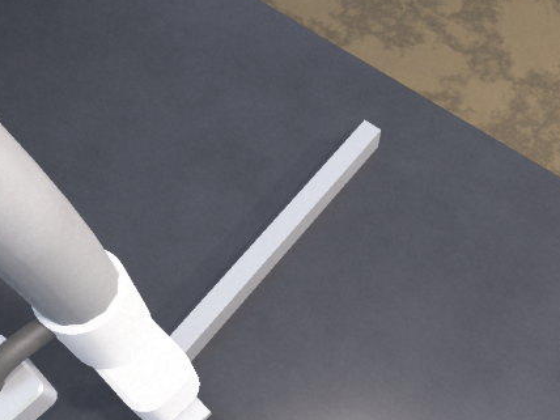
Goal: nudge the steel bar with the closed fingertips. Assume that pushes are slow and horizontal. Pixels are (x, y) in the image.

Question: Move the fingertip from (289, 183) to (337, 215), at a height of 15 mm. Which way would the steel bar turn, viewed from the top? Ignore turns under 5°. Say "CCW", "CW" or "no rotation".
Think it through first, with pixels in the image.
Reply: In the image, it goes mostly right.
The center of mass is at (281, 234).
The push's line passes above the center of mass.
Pushing right, above the center of mass, turns it clockwise.
Answer: CW
